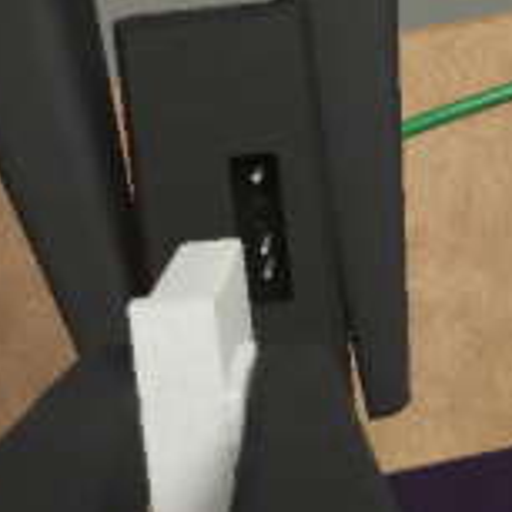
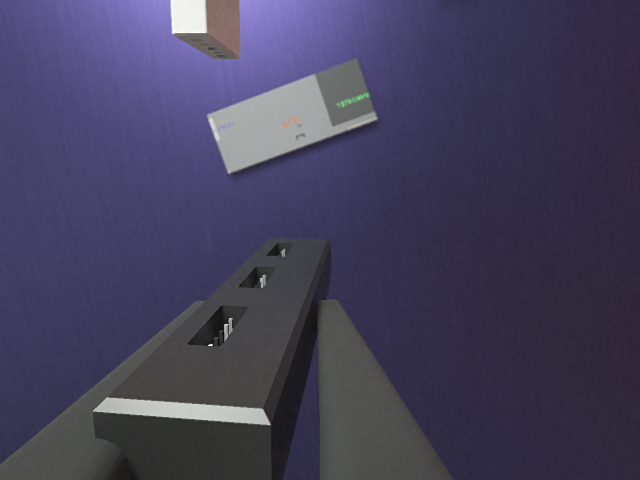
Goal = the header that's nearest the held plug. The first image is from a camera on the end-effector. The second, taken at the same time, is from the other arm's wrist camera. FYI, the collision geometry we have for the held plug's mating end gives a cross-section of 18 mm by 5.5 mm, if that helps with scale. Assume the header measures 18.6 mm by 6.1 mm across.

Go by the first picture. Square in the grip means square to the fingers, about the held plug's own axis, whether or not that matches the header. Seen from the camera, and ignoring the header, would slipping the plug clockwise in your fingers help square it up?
Yes
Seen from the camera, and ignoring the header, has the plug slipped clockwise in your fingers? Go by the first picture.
No
